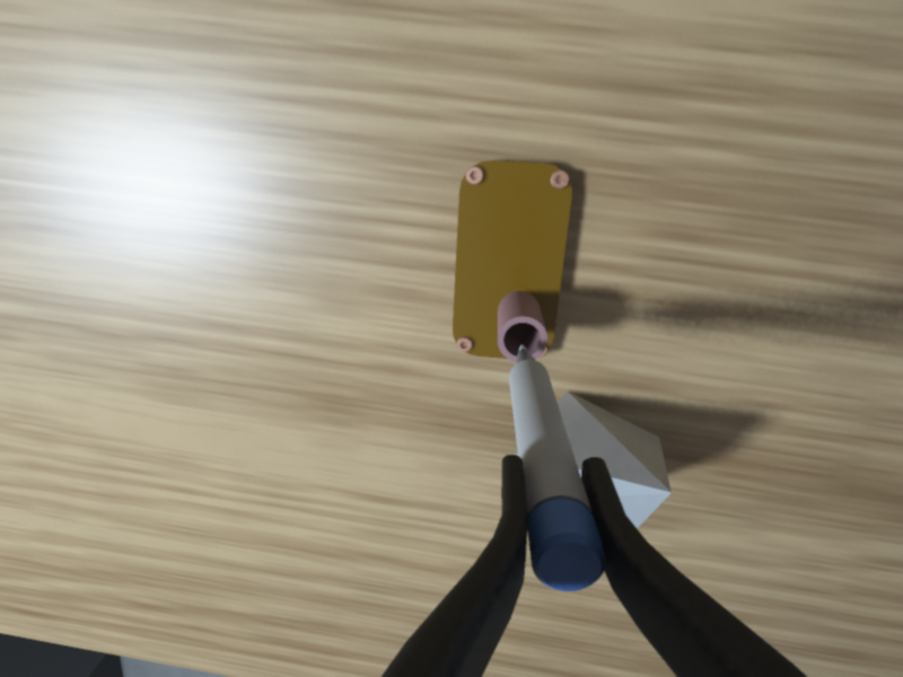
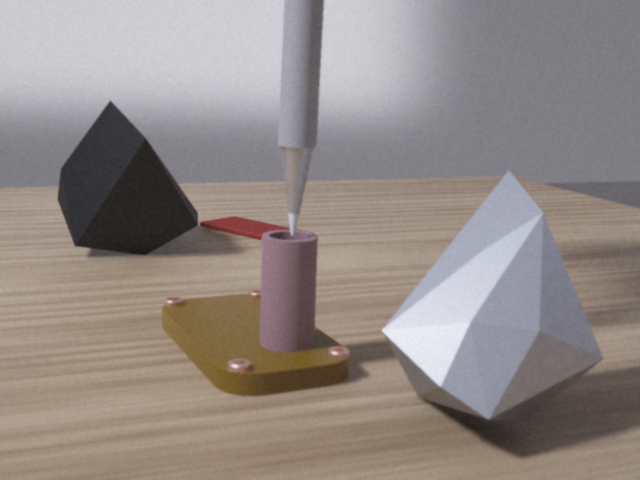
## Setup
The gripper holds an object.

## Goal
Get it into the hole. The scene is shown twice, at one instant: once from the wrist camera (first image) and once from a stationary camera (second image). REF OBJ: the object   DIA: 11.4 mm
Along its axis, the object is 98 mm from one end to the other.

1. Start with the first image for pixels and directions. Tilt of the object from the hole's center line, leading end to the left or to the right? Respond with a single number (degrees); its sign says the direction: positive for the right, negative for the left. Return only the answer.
-2

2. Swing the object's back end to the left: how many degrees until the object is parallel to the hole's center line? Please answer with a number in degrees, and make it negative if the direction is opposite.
2

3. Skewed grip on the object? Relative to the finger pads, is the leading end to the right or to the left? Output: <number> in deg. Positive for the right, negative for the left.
-2

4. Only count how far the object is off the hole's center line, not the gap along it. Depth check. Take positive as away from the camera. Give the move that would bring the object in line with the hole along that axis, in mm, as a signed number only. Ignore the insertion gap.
-2.0

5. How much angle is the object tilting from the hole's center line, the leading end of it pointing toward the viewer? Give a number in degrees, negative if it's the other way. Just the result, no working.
-1
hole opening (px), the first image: [522, 340]
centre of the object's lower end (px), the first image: [522, 346]
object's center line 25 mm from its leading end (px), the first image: [528, 375]
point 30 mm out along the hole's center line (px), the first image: [526, 376]
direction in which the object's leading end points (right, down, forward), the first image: [0.07, -0.33, 0.94]
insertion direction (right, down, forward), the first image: [0.10, -0.34, 0.93]
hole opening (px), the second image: [289, 235]
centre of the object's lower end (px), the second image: [292, 235]
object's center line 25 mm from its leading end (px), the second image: [297, 151]
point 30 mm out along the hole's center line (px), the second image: [292, 136]
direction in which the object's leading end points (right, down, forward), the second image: [-0.05, 0.98, 0.19]
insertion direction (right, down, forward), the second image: [-0.03, 0.98, 0.22]
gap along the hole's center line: 0.6 mm
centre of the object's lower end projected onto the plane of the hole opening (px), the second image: [292, 237]
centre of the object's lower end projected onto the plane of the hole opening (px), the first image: [521, 345]
